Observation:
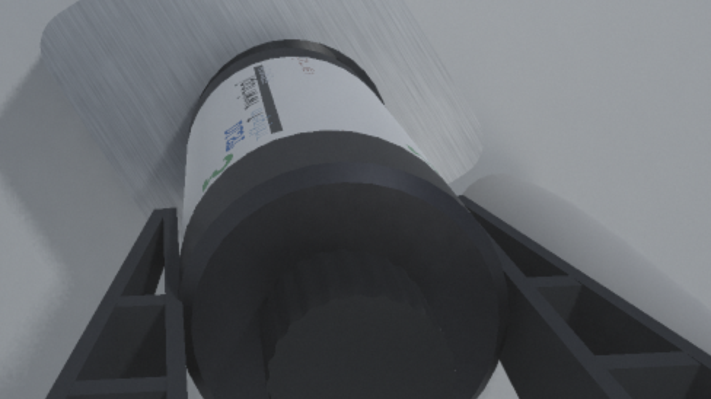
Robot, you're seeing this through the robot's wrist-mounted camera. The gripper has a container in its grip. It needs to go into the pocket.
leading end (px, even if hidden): (285, 141)
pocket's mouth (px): (290, 139)
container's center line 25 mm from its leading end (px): (298, 181)
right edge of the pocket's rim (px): (389, 138)
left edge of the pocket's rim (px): (190, 139)
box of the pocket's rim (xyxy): [190, 39, 389, 236]
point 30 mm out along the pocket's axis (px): (314, 169)
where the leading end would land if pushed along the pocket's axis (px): (284, 139)
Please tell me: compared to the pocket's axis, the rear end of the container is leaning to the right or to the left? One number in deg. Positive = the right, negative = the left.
-3
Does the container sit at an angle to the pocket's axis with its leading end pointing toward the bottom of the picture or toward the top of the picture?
up
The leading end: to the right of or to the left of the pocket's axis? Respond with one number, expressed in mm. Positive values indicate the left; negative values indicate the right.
1.4
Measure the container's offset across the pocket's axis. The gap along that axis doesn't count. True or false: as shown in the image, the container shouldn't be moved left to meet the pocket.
True
